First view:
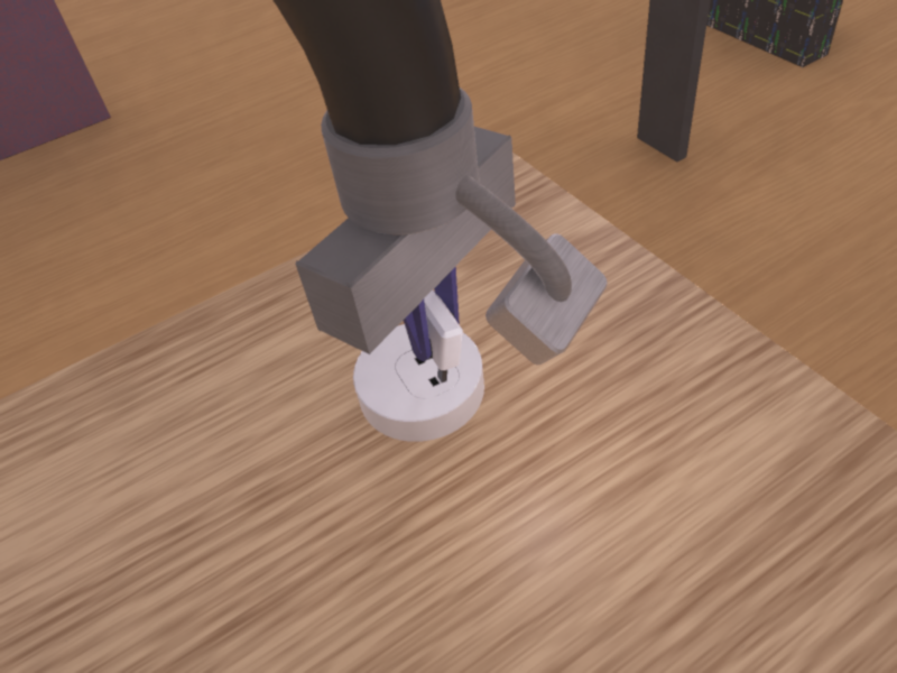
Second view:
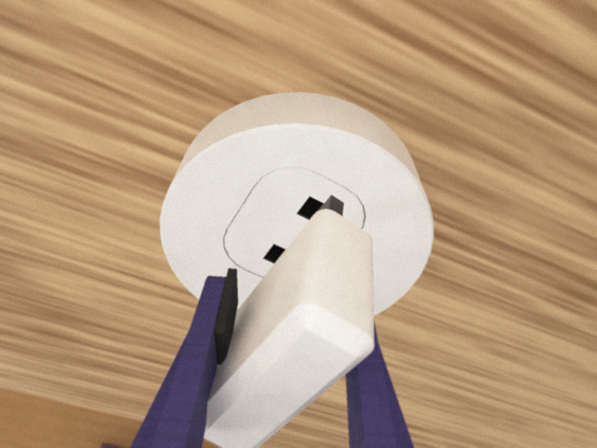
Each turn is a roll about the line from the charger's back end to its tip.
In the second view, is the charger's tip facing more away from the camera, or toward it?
away
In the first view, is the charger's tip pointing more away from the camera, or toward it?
away
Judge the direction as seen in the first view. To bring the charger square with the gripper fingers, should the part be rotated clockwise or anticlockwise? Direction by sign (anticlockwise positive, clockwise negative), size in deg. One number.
28.6
